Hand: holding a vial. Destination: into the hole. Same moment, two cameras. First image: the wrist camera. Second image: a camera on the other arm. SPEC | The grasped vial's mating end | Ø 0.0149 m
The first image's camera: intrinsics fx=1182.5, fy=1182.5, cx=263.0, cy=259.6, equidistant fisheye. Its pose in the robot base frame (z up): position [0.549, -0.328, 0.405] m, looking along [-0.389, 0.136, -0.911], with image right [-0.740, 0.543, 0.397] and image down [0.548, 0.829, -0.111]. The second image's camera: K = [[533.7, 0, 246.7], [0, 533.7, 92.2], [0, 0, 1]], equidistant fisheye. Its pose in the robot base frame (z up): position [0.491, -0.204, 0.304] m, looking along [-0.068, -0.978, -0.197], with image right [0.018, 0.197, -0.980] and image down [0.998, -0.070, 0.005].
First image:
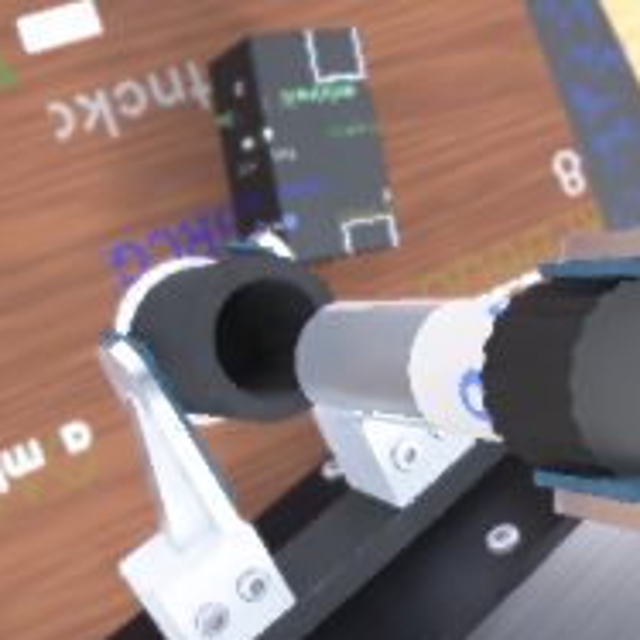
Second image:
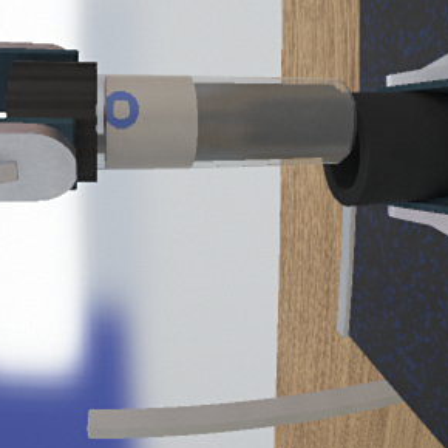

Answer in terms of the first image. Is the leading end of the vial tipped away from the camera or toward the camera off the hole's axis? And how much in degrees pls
Toward, 2 degrees

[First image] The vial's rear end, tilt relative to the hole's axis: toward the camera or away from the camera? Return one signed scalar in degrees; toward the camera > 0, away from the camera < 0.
-2

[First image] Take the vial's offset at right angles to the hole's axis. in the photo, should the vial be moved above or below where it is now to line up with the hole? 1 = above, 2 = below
1

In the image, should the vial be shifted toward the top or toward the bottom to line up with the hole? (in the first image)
Toward the top

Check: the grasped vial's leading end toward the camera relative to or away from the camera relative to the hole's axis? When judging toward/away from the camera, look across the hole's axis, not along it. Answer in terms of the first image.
Away

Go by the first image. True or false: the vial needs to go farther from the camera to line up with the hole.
False

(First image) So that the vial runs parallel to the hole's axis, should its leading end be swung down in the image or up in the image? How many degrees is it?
Down, 3 degrees

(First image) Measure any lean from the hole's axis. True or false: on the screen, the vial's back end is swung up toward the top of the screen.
False

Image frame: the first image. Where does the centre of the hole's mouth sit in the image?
[271, 337]

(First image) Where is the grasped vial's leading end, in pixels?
[342, 358]

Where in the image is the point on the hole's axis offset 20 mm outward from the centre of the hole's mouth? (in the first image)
[345, 334]

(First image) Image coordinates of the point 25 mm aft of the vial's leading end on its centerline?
[457, 366]

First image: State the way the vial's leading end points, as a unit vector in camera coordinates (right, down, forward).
[-0.45, 0.04, 0.89]

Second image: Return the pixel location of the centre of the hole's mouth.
[341, 149]

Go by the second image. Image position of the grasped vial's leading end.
[338, 120]

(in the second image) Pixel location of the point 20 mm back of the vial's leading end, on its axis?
[227, 121]

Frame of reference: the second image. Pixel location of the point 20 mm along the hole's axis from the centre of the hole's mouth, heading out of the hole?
[238, 153]

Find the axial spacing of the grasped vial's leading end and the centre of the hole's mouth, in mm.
3.5 mm

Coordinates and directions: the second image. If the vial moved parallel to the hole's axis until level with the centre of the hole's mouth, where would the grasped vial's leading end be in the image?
[357, 120]

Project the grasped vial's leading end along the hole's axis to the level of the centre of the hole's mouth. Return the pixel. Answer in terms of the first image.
[329, 358]

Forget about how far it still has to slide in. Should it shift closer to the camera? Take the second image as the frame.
No

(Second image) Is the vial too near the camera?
Yes
